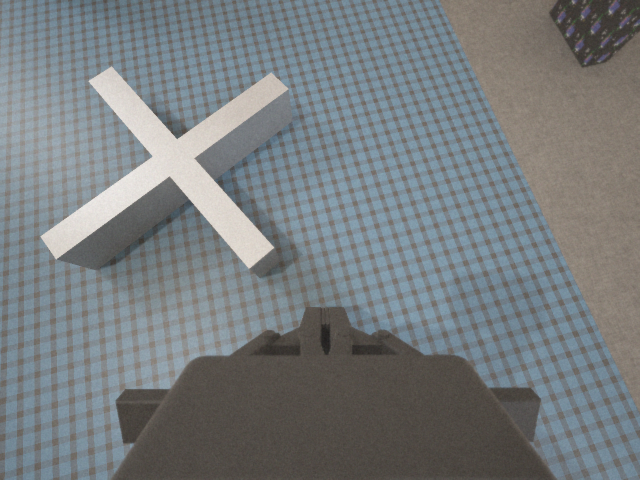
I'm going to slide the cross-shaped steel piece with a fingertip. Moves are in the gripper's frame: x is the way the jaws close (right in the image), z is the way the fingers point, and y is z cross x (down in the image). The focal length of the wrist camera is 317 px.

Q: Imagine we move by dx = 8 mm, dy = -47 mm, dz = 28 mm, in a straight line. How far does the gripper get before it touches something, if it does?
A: All the way

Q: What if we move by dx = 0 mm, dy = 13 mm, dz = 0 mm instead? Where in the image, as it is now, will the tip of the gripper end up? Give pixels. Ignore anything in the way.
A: (324, 346)

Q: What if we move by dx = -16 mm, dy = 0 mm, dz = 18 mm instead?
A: (294, 306)
